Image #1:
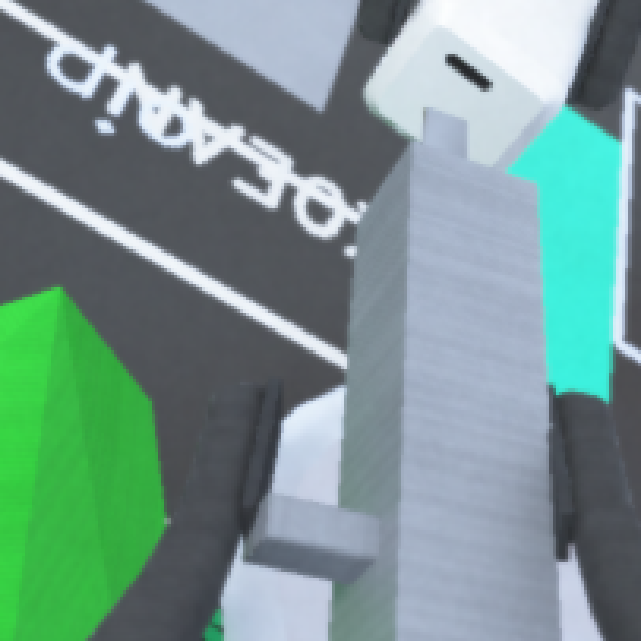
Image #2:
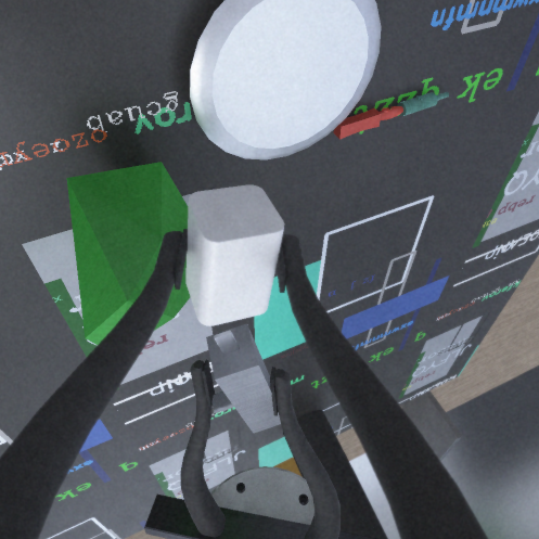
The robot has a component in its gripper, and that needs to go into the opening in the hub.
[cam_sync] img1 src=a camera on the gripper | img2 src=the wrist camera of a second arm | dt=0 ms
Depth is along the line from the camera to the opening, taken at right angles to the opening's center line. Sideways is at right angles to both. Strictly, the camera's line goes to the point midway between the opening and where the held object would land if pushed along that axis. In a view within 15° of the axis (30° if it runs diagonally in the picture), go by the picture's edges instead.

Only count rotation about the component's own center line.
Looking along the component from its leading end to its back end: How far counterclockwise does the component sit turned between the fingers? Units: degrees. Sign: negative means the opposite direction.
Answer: 24
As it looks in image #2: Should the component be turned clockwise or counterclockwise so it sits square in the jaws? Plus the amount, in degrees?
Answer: 24° clockwise
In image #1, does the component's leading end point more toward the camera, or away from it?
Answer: away
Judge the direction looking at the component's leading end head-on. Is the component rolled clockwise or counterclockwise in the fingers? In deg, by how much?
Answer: 24° counterclockwise
